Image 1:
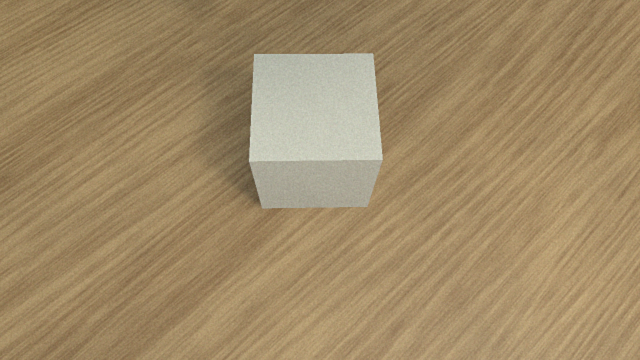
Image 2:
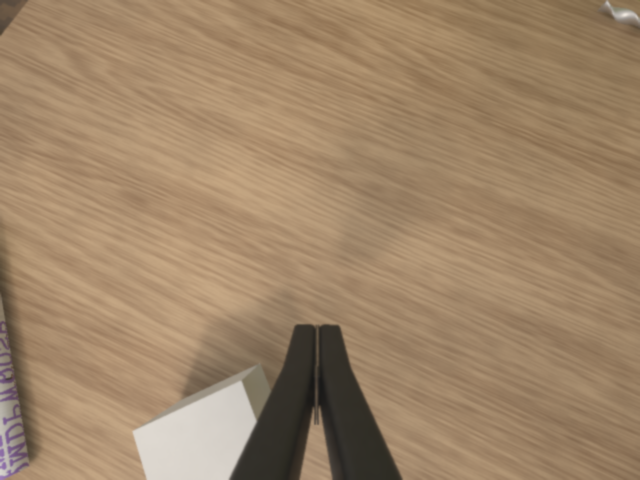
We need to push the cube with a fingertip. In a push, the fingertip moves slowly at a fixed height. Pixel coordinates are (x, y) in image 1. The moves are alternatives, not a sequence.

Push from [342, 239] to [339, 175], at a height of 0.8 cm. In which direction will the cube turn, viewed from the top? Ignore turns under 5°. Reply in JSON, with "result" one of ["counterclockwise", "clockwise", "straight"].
{"result": "counterclockwise"}

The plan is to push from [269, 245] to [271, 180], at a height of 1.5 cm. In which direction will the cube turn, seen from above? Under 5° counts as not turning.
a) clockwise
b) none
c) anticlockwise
a

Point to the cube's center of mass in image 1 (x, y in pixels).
[314, 135]

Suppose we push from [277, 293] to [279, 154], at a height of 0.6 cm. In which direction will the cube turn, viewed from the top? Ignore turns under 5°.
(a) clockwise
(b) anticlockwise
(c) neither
a

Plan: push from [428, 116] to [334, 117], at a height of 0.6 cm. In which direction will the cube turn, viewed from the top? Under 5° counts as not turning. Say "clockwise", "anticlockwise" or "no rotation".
anticlockwise

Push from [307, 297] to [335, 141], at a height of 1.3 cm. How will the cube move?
It slides, and turns counterclockwise by about 20° (seen from above).

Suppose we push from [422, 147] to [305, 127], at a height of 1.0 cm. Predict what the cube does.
It slides, and turns counterclockwise by about 25° (seen from above).

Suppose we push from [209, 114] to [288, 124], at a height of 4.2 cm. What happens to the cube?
It slides, and turns counterclockwise by about 5° (seen from above).
